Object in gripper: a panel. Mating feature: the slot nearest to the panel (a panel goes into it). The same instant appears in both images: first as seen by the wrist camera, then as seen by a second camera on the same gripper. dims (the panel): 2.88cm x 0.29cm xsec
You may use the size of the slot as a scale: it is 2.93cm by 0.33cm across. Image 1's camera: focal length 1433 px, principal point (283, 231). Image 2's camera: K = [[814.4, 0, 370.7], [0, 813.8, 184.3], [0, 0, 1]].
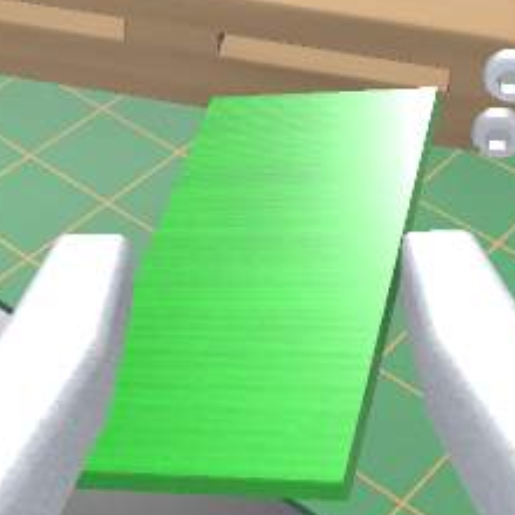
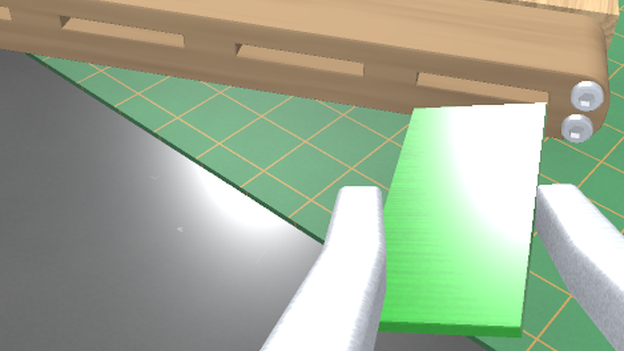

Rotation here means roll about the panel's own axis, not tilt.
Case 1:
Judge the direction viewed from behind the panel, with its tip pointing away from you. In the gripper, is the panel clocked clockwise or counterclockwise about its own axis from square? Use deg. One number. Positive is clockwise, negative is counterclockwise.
-13
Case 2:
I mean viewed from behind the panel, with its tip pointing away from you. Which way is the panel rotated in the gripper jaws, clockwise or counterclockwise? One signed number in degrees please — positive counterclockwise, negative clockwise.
13
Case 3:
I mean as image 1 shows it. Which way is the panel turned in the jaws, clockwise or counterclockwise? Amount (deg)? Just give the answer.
Counterclockwise, 13 degrees
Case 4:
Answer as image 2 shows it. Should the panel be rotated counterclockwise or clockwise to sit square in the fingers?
Clockwise
